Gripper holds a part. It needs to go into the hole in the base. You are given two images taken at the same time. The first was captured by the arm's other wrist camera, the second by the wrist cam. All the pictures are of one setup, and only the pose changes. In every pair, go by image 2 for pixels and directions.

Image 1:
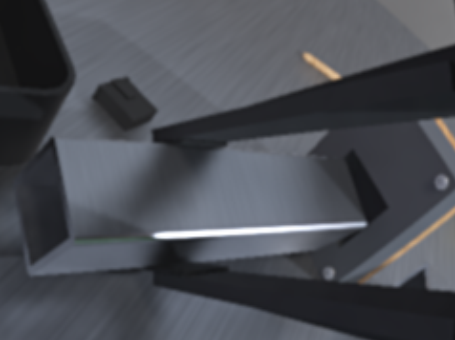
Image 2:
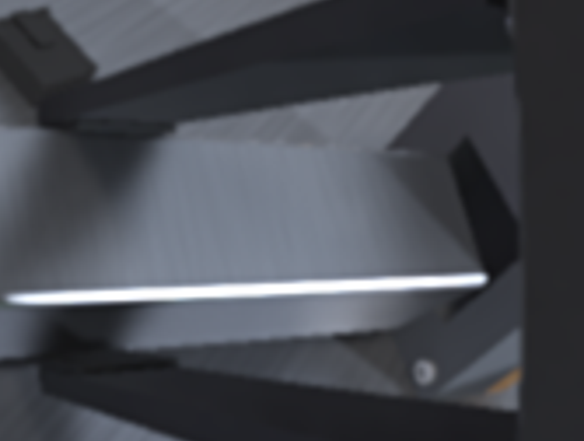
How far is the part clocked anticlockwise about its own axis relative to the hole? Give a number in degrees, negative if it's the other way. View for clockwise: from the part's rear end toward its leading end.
-13.1
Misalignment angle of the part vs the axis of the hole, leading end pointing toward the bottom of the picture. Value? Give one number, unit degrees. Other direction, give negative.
0.0
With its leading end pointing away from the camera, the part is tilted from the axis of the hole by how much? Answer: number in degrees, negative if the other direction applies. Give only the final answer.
0.0

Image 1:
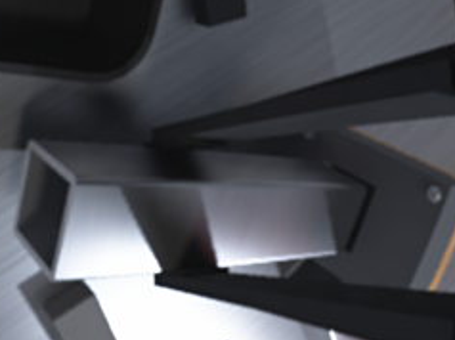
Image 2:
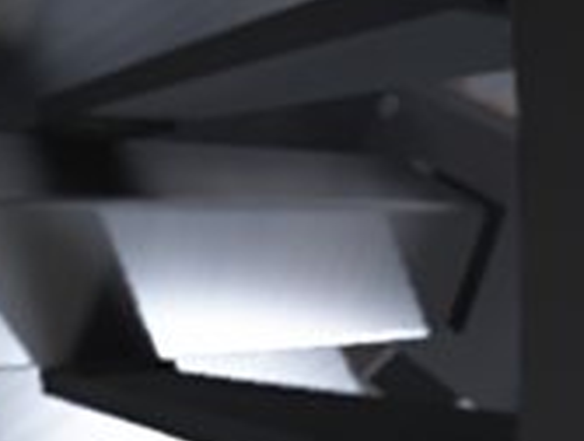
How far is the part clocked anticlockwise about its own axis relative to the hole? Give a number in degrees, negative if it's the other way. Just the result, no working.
0.0
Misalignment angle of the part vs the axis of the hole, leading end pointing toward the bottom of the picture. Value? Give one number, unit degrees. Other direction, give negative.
0.1
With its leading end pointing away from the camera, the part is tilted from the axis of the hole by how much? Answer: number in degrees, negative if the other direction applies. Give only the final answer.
0.1

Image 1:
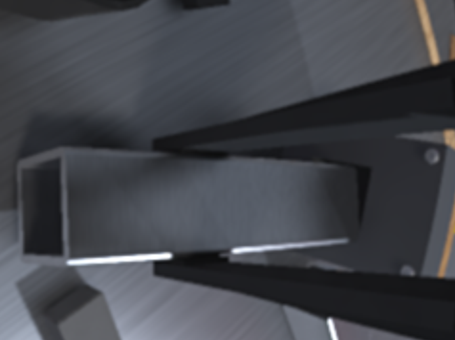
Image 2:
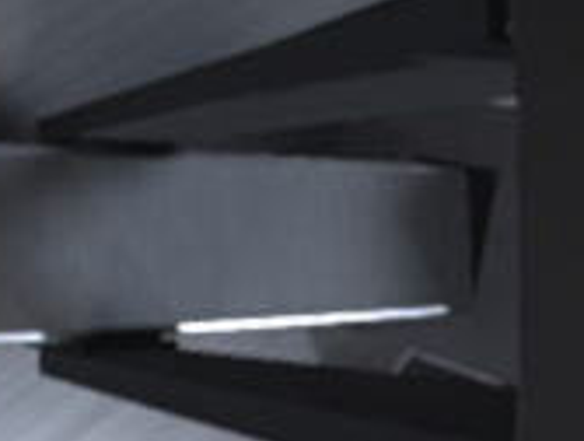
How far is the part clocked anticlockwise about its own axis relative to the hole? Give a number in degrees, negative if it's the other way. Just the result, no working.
14.3
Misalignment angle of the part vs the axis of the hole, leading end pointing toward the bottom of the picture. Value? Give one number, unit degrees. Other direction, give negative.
-5.7
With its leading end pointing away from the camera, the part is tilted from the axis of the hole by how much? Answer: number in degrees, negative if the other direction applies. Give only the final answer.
-5.2

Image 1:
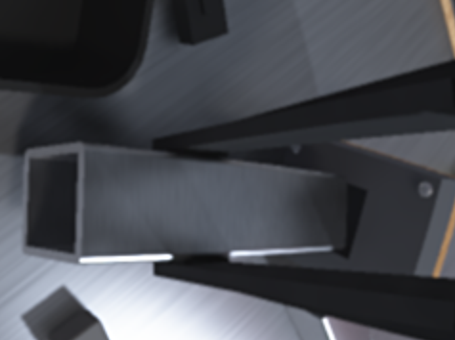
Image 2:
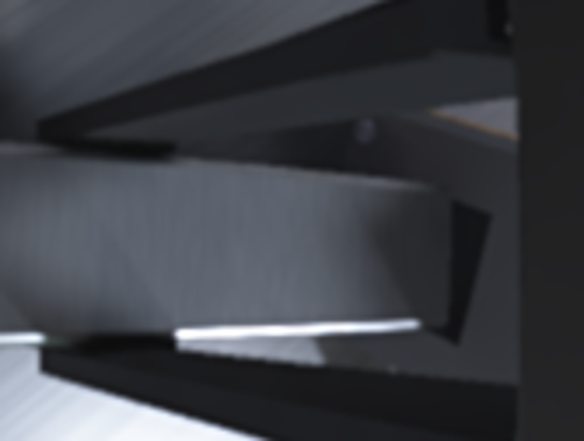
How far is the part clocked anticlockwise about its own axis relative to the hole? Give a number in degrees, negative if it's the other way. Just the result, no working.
17.1
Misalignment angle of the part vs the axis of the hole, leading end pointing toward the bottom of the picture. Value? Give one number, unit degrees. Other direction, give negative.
2.6
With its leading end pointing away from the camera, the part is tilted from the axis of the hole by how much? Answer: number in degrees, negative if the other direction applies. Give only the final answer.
2.5

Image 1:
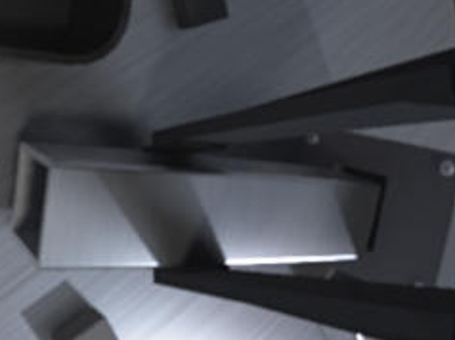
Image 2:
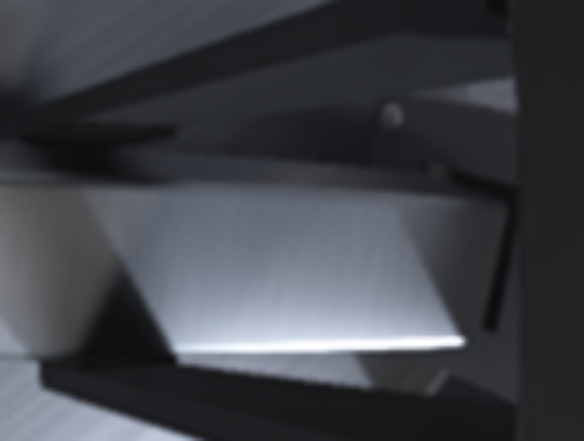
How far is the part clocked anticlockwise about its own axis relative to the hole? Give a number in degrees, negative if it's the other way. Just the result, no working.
-2.3
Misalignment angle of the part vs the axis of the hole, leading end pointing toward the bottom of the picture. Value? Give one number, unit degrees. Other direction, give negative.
1.3
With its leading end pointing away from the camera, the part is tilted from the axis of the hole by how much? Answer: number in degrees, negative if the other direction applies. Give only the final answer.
-4.5

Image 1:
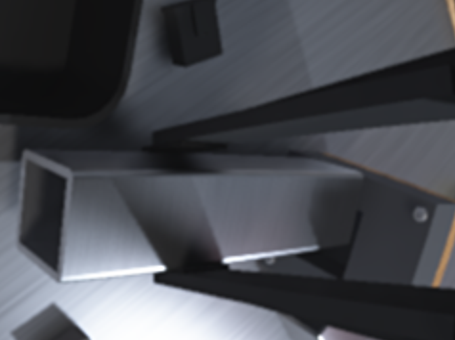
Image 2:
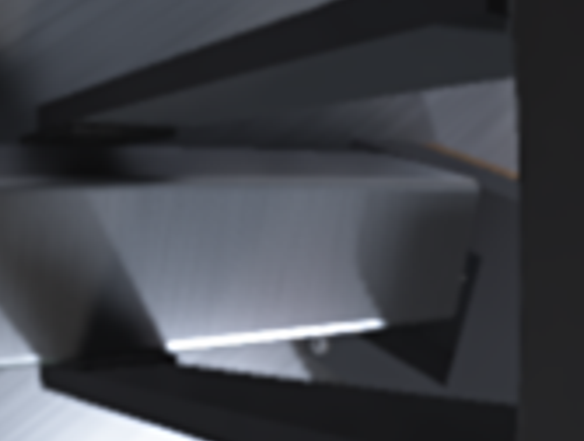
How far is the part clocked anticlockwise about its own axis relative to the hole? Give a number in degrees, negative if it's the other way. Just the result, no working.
3.5
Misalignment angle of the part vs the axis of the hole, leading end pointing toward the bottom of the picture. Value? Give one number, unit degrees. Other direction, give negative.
-1.2
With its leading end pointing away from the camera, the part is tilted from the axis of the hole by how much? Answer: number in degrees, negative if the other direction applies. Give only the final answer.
-0.3
